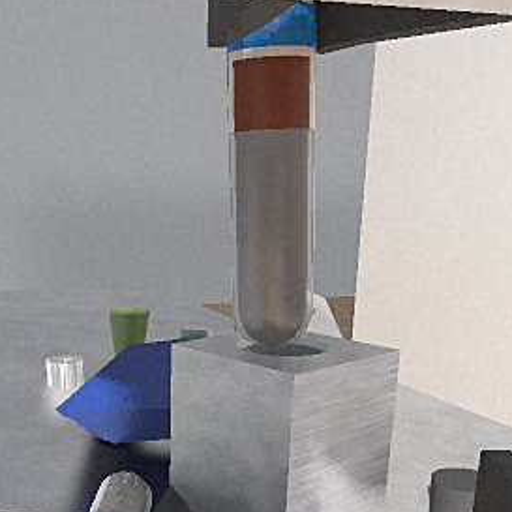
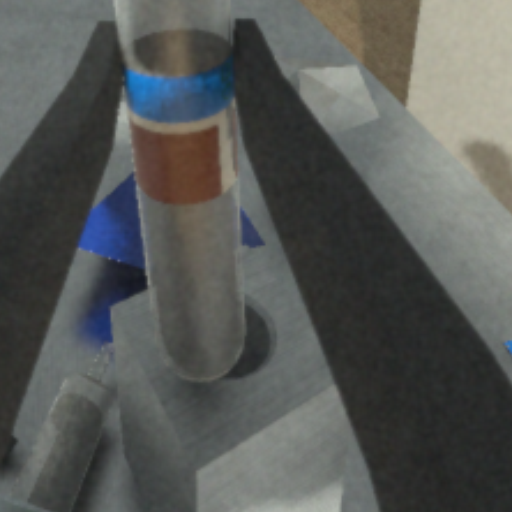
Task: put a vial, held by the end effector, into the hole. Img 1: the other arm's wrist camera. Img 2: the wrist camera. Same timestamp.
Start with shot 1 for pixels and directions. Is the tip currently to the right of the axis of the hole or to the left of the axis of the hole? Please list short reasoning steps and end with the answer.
Tip at [272, 346], hole at [282, 345]
Gap along the axis ≈ 2.4 mm
Pushed straight in, it lands at [272, 353]
Its miss has a component of 10.1 px to the left
Scale that way ≈ 2.86 px/mm
Offset = 10.1 / 2.86 = 3.5 mm
Final answer: left

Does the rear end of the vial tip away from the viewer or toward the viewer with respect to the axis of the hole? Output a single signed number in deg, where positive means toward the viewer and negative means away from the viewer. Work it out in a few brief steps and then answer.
If it were straight, the vial would be seen about 78° from end-on
It's seen about 78° from end-on
Its rear end leans 78 - 78 = 0°
Final answer: 0

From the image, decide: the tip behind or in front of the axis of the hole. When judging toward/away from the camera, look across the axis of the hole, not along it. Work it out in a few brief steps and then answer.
Shot 1: tip at [272, 346], hole at [282, 345]
Shot 2: tip at [202, 360], hole at [225, 331]
Let g be the gap along the axis, d the offset away from shot 1's camera, and s the offset to the right in shot 1
s ≈ -3.5 mm
In shot 1 it looks -0.5 mm out along the axis: 0.98 g + 0.21 d = -0.5
In shot 2 it looks -8.1 mm out along the axis: 0.63 g + 0.75 d - 0.2 s = -8.1
Solving: g = 2.4 mm, d = -13.8 mm
Final answer: in front
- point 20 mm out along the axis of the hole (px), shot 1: [285, 290]
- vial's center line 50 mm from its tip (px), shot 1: [271, 195]
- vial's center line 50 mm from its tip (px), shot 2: [191, 229]
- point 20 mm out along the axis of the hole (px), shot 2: [225, 285]
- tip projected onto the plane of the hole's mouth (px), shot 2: [202, 365]

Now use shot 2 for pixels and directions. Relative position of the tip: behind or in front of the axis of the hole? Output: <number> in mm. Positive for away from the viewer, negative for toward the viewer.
-12.2
